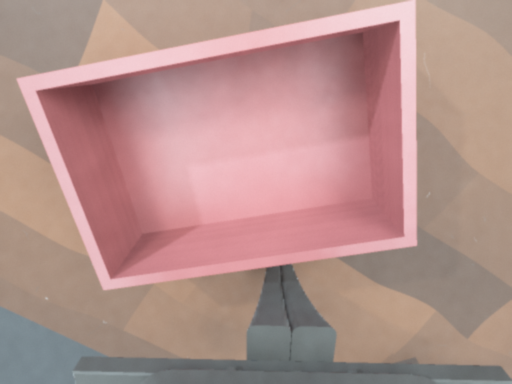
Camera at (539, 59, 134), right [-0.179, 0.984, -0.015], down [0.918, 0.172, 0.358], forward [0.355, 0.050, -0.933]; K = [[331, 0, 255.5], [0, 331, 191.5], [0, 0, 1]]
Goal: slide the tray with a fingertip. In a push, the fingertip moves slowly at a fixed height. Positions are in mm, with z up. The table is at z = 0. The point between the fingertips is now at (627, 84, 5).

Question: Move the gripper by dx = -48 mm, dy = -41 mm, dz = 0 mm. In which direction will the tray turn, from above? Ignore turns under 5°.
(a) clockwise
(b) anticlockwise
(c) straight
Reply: a
